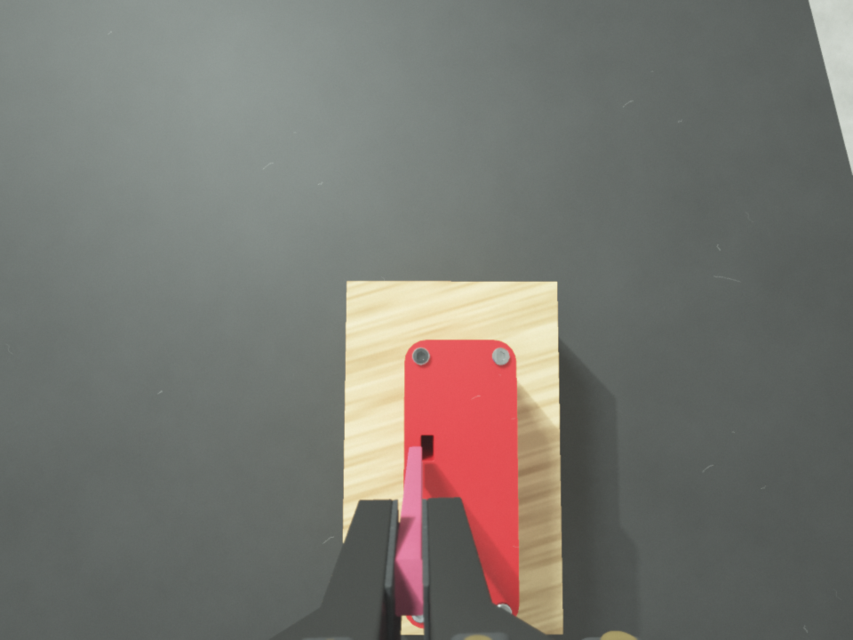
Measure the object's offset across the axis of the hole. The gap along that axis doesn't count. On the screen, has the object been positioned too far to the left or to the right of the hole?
It has been positioned too far to the left.
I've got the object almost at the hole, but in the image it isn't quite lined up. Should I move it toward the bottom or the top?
top
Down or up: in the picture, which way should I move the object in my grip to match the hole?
up
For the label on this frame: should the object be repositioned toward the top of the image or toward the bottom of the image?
Top
